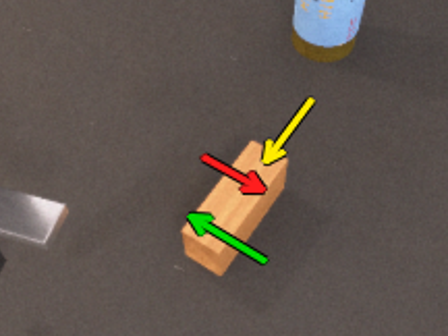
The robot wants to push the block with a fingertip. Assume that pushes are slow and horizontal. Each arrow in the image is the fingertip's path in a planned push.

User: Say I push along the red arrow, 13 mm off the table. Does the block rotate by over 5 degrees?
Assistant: Yes
